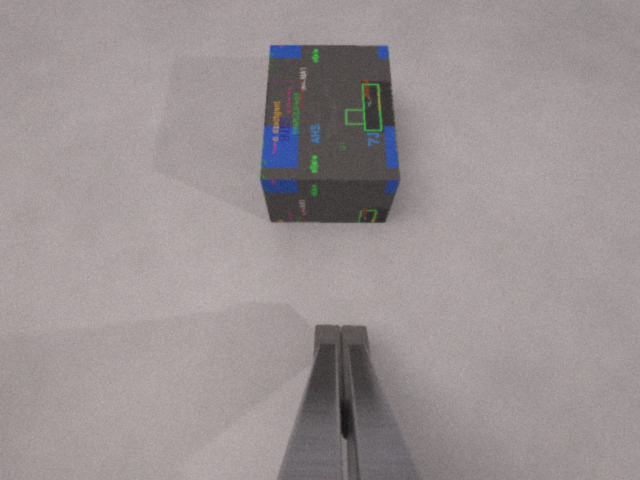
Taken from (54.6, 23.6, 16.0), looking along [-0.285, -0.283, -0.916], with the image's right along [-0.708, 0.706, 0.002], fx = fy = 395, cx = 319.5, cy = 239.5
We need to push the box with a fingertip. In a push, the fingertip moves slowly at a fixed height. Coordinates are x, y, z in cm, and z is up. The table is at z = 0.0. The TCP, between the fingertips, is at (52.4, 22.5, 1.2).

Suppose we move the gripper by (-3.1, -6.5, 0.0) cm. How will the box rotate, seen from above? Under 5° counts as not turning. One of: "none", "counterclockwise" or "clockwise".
clockwise

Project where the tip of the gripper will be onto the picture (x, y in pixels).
(282, 183)

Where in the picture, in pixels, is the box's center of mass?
(328, 135)

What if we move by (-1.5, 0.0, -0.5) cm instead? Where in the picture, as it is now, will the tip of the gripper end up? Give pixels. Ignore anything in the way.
(365, 318)
